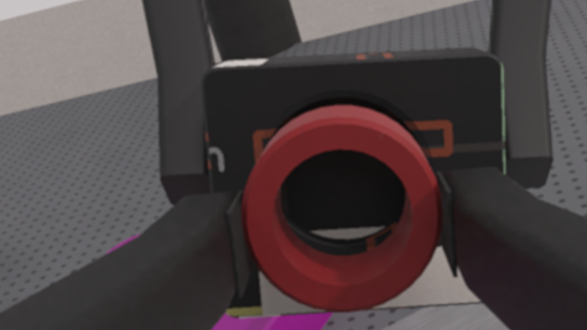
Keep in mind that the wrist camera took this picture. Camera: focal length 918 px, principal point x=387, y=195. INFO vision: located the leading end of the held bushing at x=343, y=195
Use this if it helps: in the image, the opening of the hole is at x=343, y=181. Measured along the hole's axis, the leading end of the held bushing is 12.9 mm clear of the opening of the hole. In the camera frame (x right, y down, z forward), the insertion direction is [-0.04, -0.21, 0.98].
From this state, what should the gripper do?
It's lined up and straight, so push it straight in.
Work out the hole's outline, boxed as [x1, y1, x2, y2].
[258, 97, 427, 262]
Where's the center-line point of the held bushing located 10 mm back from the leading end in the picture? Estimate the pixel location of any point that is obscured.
x=342, y=208
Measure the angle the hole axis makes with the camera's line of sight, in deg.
11
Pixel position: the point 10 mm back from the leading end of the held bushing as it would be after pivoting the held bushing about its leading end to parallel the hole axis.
x=342, y=208
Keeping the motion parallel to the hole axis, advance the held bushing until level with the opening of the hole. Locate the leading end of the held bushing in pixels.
x=343, y=181
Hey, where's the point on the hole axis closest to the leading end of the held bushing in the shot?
x=343, y=196
